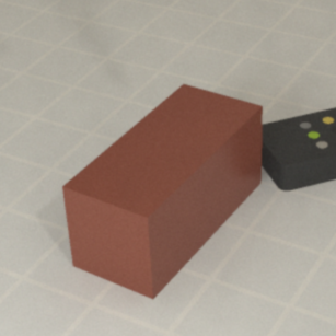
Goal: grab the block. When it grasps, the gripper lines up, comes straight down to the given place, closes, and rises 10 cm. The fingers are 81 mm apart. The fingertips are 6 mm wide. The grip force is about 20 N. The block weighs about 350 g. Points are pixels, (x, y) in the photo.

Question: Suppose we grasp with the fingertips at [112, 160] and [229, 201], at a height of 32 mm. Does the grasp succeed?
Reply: Yes
